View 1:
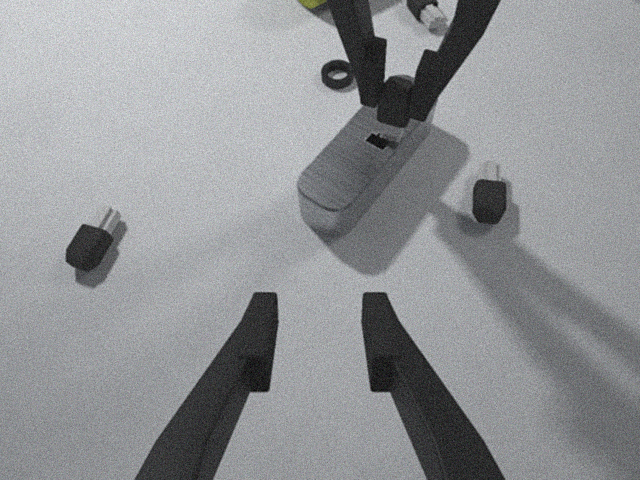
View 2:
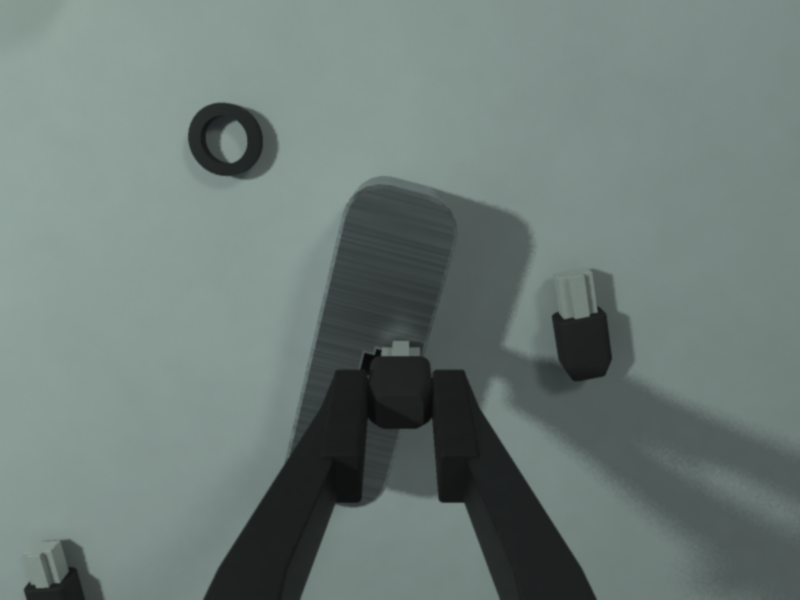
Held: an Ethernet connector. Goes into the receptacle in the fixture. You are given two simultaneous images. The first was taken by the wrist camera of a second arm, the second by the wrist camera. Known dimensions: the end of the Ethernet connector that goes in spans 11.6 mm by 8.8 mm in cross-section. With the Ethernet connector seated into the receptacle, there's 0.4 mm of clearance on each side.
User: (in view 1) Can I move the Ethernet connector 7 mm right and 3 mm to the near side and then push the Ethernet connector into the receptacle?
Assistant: Not yet. That move goes the wrong way. Twist the Ethernet connector 14 deg clockwise, as seen from its rear end. Shift the Ethernet connector 7 mm left and 3 mm to the near side. Then slide it straight in.
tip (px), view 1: (391, 136)
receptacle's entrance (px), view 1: (377, 141)
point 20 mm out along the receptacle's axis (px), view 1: (380, 116)
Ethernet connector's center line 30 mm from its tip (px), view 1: (396, 96)
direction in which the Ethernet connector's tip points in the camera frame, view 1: [0.04, 0.47, 0.88]
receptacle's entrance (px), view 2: (380, 367)
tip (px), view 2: (400, 357)
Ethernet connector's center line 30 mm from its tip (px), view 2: (399, 398)
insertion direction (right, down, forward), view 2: [0.01, -0.28, 0.96]
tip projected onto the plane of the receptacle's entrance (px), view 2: (401, 354)
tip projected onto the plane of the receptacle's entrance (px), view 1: (390, 138)
